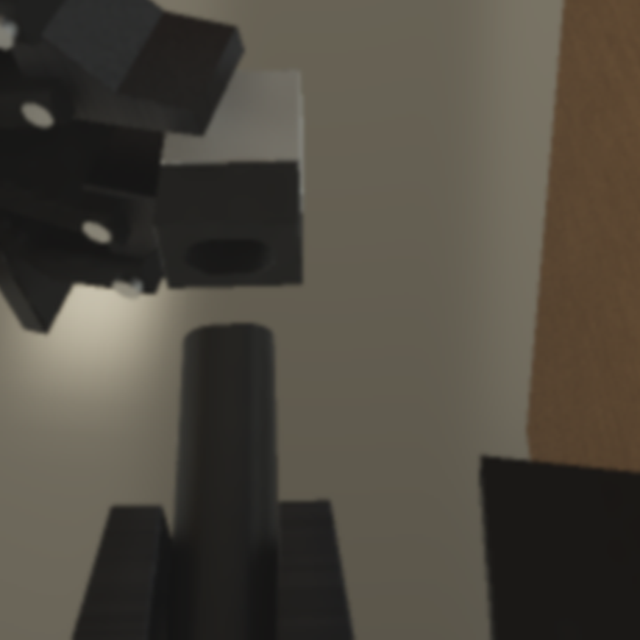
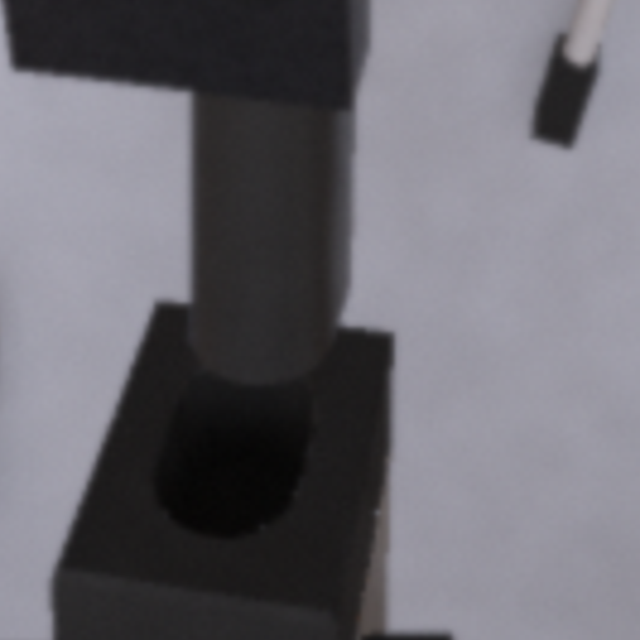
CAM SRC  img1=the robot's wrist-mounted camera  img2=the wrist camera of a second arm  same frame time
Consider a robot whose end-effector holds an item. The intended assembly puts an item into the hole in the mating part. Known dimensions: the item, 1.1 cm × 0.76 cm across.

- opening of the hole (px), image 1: (230,257)
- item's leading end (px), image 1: (228,340)
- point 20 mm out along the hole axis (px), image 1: (217,431)
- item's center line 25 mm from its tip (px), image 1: (224,601)
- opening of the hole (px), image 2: (236,440)
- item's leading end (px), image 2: (272,303)
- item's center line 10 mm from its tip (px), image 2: (274,139)
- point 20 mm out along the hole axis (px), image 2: (234,134)
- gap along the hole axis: 9 mm
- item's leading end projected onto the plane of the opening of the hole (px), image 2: (272,440)
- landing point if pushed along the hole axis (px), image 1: (233,265)

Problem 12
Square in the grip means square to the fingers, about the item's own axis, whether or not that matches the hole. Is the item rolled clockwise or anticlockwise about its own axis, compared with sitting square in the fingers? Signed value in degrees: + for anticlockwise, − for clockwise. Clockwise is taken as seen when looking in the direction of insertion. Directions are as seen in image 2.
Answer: -3.1

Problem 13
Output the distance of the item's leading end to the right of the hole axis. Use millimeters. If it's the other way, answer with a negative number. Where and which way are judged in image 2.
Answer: 2

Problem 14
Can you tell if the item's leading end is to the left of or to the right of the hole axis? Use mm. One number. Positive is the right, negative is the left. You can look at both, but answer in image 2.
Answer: 2

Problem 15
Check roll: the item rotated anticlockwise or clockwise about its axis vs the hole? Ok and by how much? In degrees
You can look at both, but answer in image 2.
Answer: clockwise, 3.1°

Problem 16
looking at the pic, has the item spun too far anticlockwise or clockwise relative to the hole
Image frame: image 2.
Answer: clockwise

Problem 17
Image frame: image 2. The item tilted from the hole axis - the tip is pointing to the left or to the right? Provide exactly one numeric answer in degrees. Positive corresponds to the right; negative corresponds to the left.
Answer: -0.8

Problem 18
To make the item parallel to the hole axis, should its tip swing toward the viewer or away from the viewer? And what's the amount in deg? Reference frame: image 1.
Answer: toward, 0.3°

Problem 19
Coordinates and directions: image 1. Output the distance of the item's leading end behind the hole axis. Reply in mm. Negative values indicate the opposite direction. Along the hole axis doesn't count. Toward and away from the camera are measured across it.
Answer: 2

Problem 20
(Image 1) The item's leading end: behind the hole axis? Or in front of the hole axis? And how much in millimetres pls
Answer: behind, 2 mm
